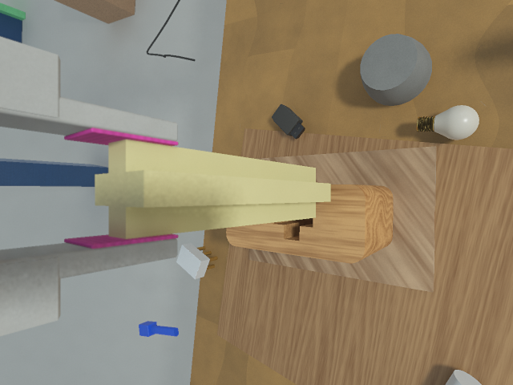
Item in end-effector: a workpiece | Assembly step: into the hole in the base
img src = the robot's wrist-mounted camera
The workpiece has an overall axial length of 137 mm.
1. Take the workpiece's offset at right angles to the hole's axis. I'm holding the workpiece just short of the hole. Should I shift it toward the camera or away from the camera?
I should shift it away from the camera.

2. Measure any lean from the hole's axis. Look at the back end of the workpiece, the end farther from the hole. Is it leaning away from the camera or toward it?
Away

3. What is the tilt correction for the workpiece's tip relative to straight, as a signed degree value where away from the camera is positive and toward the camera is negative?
+2°

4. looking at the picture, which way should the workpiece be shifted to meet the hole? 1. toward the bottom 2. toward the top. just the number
1

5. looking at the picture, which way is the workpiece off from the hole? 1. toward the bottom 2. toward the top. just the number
2

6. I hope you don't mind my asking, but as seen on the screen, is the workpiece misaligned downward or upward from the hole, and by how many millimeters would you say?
Upward, 16.2 mm
